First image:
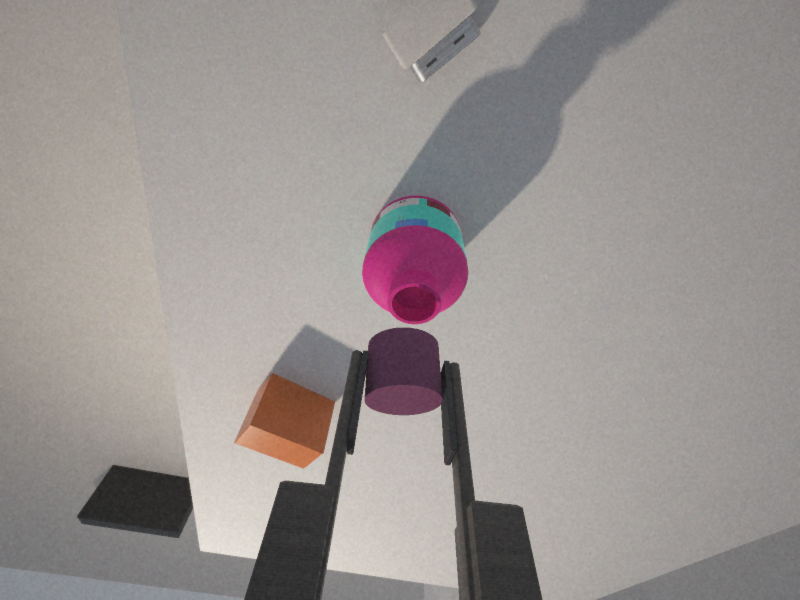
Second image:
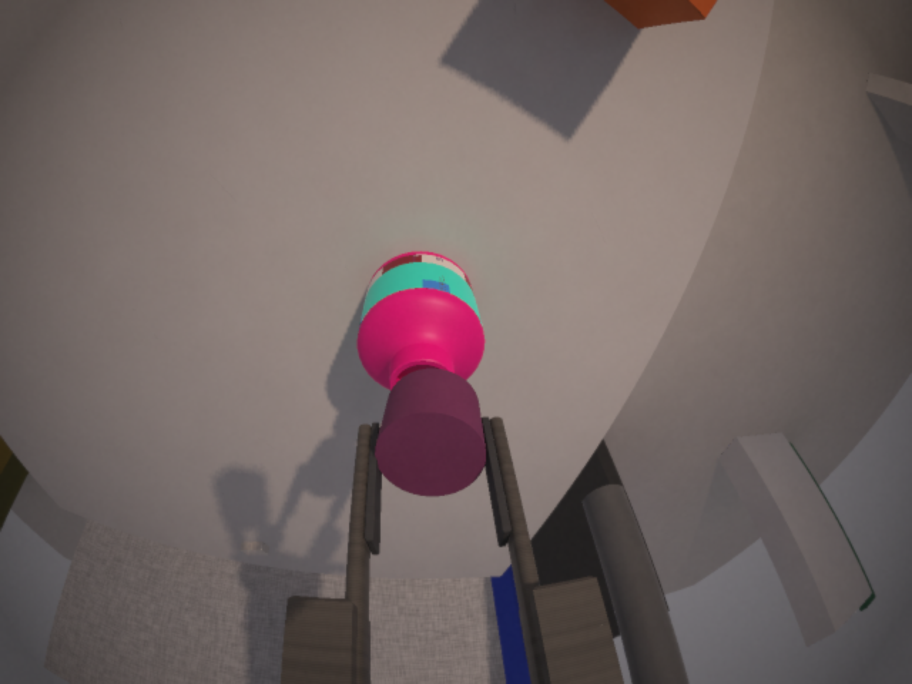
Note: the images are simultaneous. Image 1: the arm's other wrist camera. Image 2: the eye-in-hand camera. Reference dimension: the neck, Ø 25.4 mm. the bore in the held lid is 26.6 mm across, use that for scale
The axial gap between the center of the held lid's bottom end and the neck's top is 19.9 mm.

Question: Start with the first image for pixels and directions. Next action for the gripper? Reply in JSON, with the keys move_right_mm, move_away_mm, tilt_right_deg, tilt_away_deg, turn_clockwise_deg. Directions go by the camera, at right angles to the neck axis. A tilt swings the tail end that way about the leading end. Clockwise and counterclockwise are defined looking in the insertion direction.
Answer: {"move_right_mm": 4.3, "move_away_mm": -7.2, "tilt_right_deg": -2, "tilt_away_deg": -14, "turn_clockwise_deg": 0}
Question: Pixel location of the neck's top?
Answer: [414, 304]
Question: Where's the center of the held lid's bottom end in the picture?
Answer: [403, 346]
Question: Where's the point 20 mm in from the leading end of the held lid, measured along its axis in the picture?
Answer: [403, 390]
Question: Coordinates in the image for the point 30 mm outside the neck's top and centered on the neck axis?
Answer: [413, 352]
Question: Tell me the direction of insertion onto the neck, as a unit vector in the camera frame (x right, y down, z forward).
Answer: [0.04, -0.61, 0.79]
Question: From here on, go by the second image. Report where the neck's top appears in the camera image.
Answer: [422, 385]
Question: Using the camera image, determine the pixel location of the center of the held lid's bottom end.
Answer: [433, 409]
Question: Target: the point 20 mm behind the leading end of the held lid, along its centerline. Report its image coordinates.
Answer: [430, 447]
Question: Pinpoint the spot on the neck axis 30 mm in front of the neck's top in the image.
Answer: [425, 448]
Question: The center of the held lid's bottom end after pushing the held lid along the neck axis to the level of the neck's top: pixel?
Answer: [430, 369]
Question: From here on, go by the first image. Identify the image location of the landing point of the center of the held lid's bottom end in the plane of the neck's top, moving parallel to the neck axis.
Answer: [404, 316]
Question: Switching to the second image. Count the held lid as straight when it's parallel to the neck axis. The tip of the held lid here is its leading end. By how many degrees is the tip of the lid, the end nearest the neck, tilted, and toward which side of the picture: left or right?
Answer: 4° to the right
